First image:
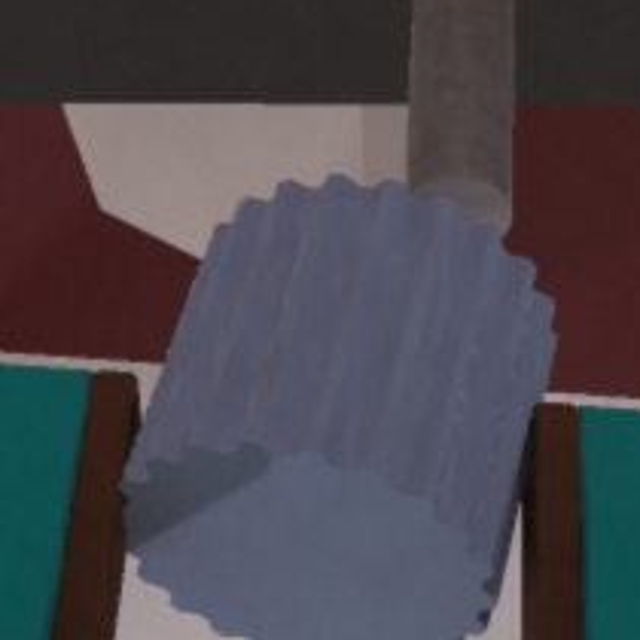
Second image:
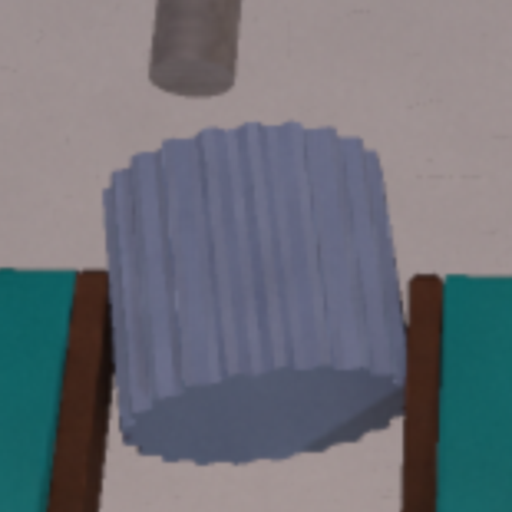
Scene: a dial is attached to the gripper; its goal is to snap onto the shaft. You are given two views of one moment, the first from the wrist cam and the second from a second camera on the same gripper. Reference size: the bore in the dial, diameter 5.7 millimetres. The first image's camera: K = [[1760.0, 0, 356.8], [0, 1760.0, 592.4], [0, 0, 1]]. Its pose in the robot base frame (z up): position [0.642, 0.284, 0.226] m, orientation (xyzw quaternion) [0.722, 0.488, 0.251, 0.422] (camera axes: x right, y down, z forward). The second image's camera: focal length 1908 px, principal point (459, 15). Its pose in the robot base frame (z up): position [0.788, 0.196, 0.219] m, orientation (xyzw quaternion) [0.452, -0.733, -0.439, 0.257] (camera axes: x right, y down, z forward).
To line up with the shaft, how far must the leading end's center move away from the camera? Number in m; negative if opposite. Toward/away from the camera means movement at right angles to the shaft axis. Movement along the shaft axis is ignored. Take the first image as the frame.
+0.001
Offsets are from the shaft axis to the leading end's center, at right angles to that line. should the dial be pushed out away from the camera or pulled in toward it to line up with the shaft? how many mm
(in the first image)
pushed out away from the camera, 1 mm
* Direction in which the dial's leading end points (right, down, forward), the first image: [0.23, -0.83, 0.51]
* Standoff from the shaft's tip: 0.007 m
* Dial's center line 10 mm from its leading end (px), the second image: (261, 340)
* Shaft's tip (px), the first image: (457, 216)
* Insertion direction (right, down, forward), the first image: [0.05, -0.85, 0.52]
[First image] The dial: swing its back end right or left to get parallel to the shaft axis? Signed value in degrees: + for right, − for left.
+10
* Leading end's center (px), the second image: (243, 184)
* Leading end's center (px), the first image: (377, 308)
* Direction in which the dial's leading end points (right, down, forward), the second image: [-0.16, -0.86, 0.48]
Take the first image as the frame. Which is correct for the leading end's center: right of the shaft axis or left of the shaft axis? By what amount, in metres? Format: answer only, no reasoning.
0.004 m left
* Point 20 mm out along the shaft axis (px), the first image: (448, 559)
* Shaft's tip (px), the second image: (191, 78)
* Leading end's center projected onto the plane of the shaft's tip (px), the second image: (251, 84)
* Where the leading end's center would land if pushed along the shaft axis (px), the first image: (384, 200)
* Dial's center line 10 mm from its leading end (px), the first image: (327, 478)
